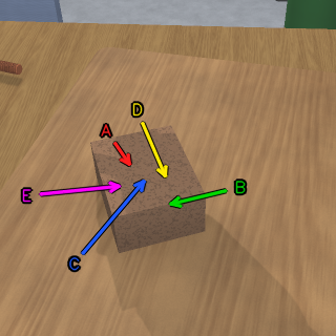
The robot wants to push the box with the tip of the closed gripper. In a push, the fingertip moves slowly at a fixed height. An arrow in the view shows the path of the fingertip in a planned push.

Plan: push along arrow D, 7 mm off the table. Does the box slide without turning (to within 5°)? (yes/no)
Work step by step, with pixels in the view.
The push goes from [142, 123] to [165, 175].
In the view, it goes mostly down.
The center of mass is at [146, 185]. Projected to the push's height, it's at [147, 196].
The push's line passes right of the center of mass.
Pushing down, right of the center of mass, turns it clockwise.
Answer: no
